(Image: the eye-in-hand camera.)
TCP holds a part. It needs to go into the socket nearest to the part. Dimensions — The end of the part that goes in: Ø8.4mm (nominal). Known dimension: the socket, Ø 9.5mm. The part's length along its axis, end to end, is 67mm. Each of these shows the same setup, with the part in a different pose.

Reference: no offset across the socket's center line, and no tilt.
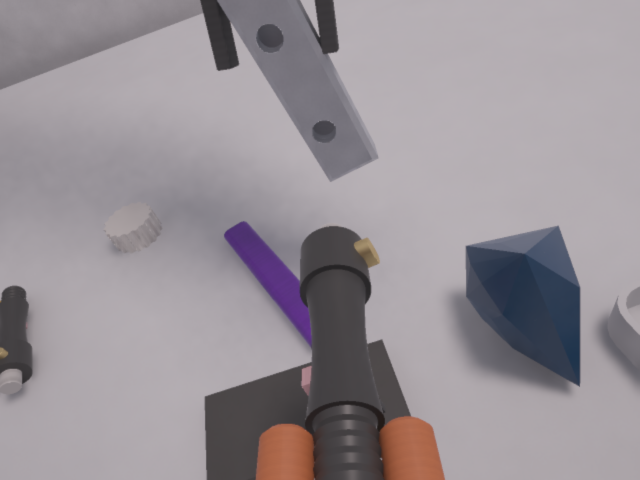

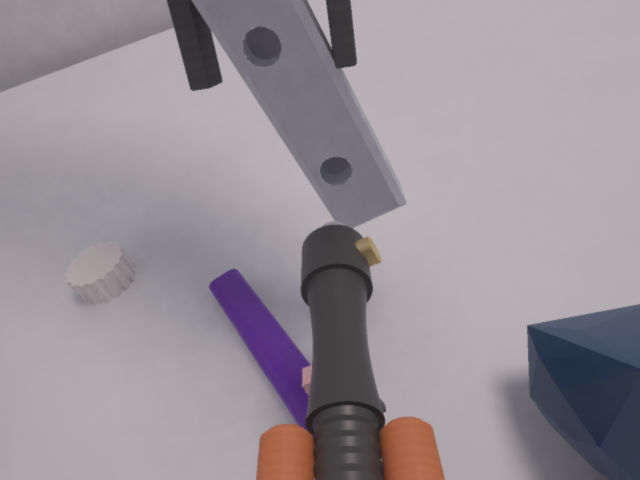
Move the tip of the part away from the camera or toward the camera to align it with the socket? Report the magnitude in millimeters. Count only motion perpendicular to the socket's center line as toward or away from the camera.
toward, 8.5 mm
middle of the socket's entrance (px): [336, 171]
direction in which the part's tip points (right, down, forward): [-0.02, -0.61, 0.79]
